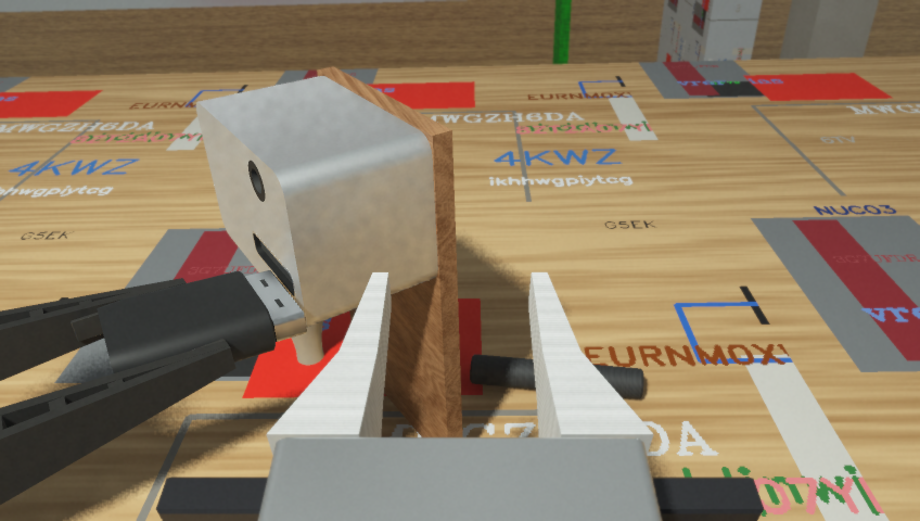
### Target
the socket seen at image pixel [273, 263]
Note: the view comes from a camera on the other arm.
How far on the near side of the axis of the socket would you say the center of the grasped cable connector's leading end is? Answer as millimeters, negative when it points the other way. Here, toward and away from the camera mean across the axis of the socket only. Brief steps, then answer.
Leading end at (287, 299), socket at (273, 263)
Gap along the axis ≈ 2.7 mm
Pushed straight in, it lands at (297, 296)
Its miss has a component of 11.8 px to the near side
Scale that way ≈ 0.92 px/mm
Offset = 11.8 / 0.92 = 12.8 mm
Answer: 12.8
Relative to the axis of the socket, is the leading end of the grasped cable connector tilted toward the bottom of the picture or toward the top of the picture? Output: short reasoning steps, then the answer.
Leading end at (287, 299)
30 mm back along its center line: (164, 333)
If it were straight, that would be at (167, 343)
The difference has a component of 10.2 px toward the top of the picture
At about 4.25 px/mm, that's 10.2 / 4.25 = 2.4 mm
Its back end leans asin(2.4 / 30) = 5° that way, so its leading end points toward the bottom of the picture
Answer: down
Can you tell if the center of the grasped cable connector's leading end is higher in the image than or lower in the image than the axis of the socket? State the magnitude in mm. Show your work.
Leading end at (287, 299), socket at (273, 263)
Gap along the axis ≈ 2.7 mm
Pushed straight in, it lands at (297, 296)
Its miss has a component of 39.0 px toward the bottom of the picture
Scale that way ≈ 3.78 px/mm
Offset = 39.0 / 3.78 = 10.3 mm
Answer: lower, 10.3 mm
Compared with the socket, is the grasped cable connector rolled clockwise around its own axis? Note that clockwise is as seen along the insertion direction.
no
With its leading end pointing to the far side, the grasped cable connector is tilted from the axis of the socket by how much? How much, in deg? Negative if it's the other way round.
-1
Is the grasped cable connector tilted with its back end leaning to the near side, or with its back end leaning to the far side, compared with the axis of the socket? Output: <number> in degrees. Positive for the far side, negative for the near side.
1
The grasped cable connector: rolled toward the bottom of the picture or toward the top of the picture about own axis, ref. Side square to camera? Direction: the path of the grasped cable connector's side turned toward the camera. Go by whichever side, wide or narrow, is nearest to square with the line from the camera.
down
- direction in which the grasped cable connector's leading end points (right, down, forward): [0.86, -0.24, 0.45]
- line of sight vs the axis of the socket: 77 degrees
